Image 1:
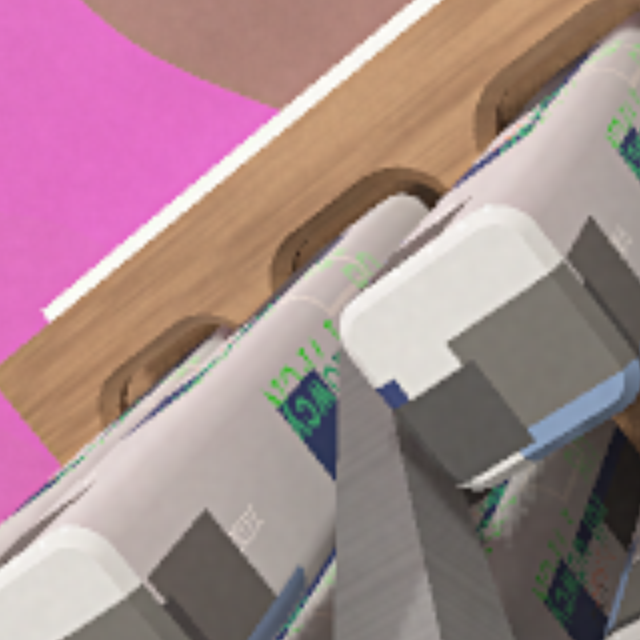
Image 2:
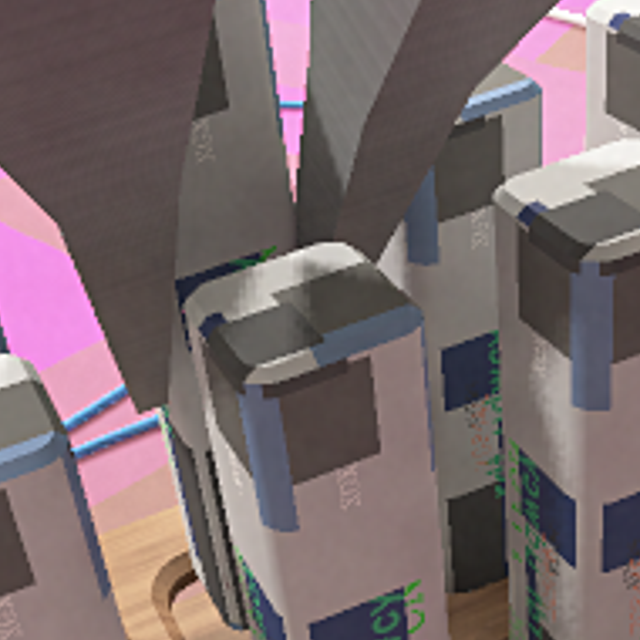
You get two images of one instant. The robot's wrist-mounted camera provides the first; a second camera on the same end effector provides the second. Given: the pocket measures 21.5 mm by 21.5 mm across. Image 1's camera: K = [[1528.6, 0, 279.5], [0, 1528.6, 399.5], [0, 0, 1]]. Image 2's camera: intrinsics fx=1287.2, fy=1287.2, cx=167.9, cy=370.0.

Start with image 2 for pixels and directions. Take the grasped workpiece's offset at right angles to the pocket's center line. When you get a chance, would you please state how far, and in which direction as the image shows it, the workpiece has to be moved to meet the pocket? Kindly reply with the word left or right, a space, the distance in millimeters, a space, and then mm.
left 2 mm
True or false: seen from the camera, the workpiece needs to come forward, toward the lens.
True
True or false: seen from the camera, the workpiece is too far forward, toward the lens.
False
